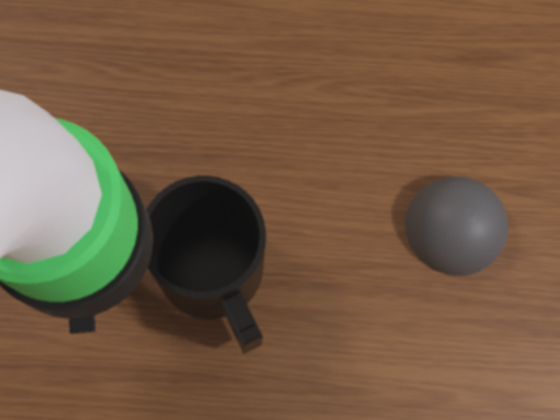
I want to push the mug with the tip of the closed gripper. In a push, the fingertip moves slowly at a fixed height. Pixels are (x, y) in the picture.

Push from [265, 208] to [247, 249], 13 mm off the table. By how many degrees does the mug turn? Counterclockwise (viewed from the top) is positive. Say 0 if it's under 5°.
-17
